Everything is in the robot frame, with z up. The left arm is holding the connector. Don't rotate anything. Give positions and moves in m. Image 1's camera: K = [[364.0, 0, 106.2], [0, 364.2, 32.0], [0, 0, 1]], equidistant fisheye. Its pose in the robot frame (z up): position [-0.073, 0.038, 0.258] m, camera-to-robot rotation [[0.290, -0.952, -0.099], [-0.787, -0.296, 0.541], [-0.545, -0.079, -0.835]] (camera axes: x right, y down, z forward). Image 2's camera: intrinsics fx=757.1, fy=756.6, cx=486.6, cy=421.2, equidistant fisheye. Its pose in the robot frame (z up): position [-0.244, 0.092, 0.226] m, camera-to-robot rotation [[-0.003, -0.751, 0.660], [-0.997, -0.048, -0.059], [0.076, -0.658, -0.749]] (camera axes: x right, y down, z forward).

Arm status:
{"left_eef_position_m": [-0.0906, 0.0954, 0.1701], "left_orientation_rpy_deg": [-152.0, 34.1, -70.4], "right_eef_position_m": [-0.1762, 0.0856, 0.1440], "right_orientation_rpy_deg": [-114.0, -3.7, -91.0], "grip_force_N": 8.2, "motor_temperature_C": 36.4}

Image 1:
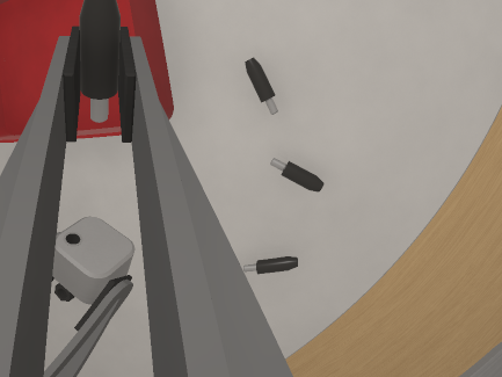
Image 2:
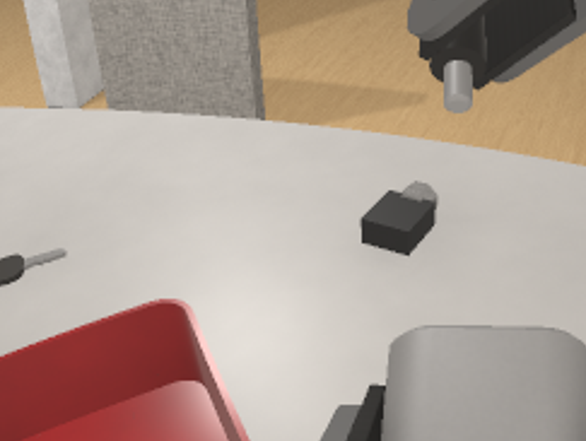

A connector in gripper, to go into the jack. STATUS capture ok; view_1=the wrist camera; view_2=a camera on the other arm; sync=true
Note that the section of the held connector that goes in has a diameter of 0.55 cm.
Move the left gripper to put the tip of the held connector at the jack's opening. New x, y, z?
[-0.1469, 0.0964, 0.1588]

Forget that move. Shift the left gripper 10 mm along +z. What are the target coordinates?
[-0.0906, 0.0954, 0.1801]
